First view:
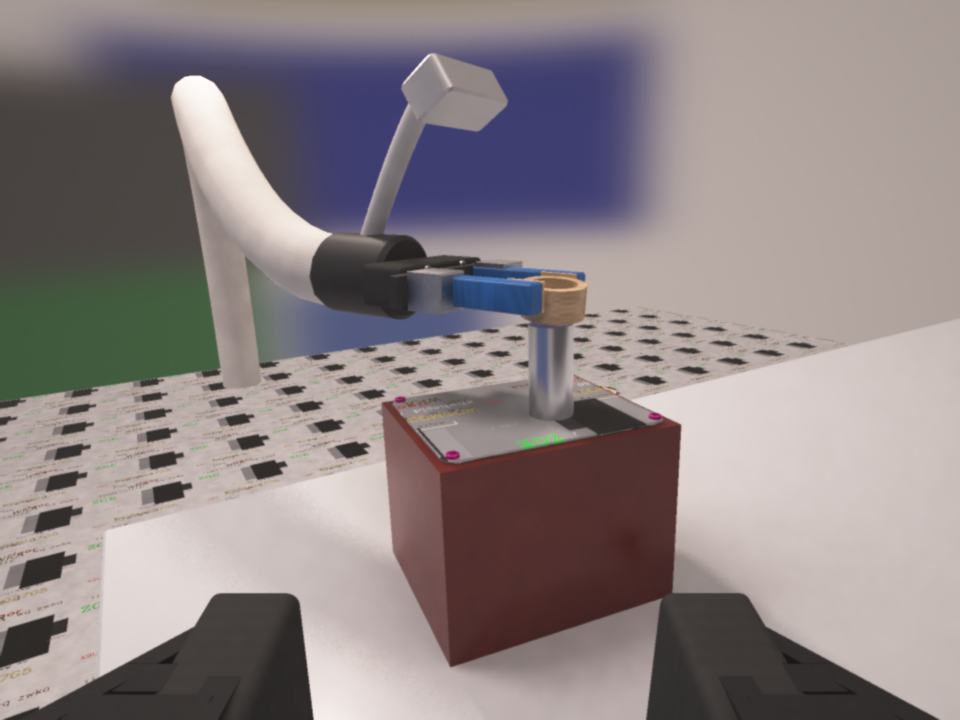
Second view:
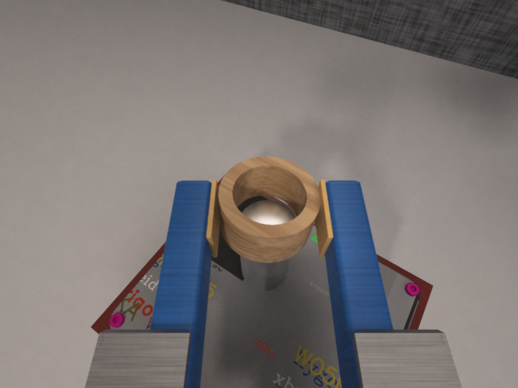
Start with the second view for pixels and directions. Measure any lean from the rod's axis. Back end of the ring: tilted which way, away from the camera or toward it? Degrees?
Away from the camera, 6.4°
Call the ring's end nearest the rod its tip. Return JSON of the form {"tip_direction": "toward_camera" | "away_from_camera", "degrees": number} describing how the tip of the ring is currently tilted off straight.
{"tip_direction": "toward_camera", "degrees": 6.4}
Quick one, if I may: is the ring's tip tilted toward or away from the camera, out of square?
Toward
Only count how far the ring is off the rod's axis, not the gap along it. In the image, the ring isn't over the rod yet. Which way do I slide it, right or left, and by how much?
Right, 1.1 mm
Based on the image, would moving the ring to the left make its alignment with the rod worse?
Yes
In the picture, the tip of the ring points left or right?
left
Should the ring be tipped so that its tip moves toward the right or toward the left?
Its tip should move toward the right.
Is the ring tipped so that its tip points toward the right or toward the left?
Its tip points toward the left.
